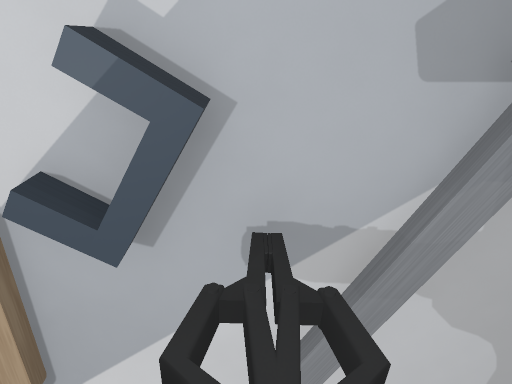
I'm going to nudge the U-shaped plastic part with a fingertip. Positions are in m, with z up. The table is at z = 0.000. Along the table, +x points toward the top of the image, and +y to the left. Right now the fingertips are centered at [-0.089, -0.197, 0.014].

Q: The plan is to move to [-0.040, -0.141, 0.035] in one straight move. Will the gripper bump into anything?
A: No
